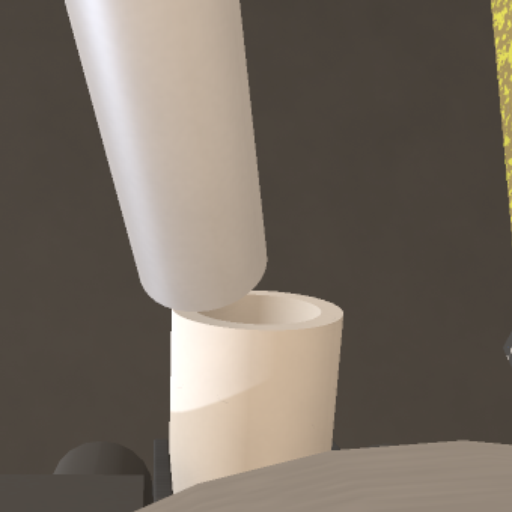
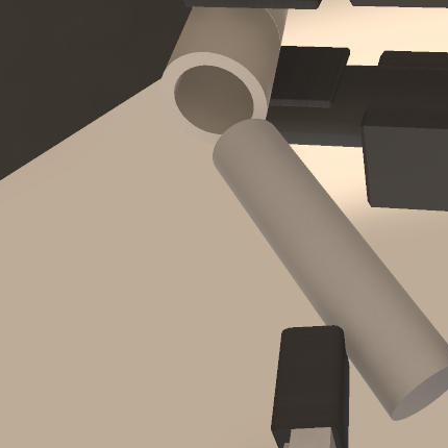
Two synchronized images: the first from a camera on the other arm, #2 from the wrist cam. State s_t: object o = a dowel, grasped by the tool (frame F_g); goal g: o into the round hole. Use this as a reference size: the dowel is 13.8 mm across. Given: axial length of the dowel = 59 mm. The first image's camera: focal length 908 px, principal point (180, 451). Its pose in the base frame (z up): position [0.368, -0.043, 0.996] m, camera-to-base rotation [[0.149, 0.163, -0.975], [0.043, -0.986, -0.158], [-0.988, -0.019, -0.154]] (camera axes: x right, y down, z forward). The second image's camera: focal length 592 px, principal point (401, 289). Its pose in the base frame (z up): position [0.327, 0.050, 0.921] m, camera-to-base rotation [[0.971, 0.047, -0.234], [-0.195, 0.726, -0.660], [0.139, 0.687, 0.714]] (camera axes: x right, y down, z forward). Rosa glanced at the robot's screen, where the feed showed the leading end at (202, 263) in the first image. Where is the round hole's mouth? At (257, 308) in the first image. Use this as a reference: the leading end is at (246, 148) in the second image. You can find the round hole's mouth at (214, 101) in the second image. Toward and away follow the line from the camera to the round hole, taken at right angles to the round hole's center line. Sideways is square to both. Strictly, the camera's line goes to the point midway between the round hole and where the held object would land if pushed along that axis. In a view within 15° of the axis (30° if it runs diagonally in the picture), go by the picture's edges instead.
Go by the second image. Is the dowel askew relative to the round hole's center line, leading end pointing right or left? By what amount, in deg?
35° left
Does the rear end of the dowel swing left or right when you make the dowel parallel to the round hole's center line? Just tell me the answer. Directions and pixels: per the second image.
left
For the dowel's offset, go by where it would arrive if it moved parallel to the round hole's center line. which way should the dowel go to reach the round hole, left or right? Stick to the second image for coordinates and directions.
left
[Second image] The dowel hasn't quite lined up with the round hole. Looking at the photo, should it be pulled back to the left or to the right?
It should be pulled back to the left.
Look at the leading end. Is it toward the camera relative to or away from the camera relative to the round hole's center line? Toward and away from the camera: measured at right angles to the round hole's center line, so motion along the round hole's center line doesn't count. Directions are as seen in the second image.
away
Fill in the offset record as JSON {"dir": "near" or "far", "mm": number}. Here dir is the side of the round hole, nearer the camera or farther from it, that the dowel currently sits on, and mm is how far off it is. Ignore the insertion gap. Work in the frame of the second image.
{"dir": "far", "mm": 3.7}
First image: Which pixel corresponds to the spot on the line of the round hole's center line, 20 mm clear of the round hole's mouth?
(266, 124)
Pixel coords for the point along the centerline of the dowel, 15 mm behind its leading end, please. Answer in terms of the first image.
(180, 147)
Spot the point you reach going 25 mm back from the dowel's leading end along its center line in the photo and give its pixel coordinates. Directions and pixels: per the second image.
(313, 237)
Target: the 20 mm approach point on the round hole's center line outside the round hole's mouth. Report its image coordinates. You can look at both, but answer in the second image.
(193, 166)
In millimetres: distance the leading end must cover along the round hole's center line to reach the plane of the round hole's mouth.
6.1 mm
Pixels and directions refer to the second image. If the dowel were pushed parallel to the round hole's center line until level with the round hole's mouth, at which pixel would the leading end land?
(250, 130)
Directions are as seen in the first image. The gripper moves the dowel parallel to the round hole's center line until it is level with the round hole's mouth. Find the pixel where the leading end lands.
(201, 319)
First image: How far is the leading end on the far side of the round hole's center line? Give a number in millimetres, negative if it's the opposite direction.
-6.0
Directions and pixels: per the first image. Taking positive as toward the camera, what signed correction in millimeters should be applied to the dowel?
-6.0 mm
